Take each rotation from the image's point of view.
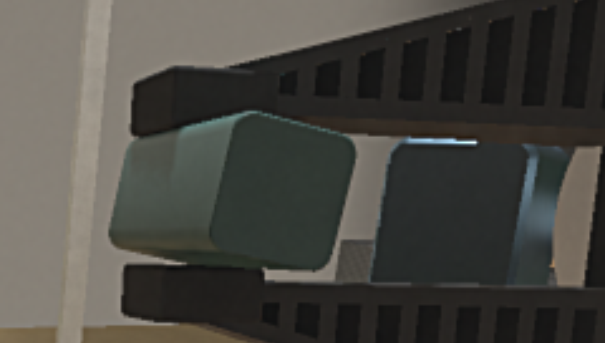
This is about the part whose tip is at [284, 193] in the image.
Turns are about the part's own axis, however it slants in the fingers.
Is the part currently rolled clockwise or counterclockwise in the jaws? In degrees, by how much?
Clockwise, 10°
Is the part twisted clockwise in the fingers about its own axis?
Yes
